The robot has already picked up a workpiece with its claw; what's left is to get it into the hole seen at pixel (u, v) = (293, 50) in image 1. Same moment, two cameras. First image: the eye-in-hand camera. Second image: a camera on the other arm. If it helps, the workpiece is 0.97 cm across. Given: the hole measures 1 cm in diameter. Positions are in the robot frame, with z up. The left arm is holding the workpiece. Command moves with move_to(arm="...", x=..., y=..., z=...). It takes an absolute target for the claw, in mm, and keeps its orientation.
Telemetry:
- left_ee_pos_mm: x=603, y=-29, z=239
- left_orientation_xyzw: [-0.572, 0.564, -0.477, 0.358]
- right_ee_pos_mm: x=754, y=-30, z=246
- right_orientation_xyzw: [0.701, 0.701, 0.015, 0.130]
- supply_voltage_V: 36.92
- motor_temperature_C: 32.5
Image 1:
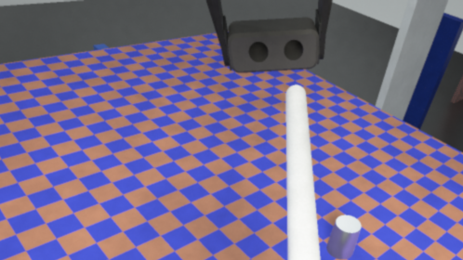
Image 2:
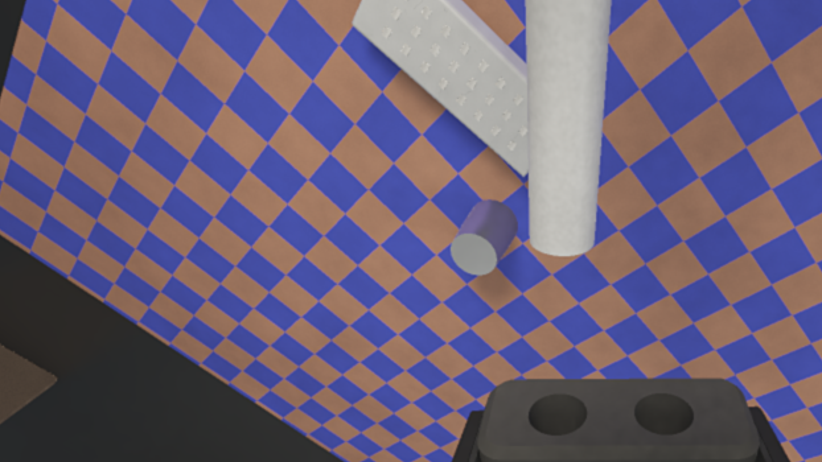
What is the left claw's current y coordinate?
-29 mm
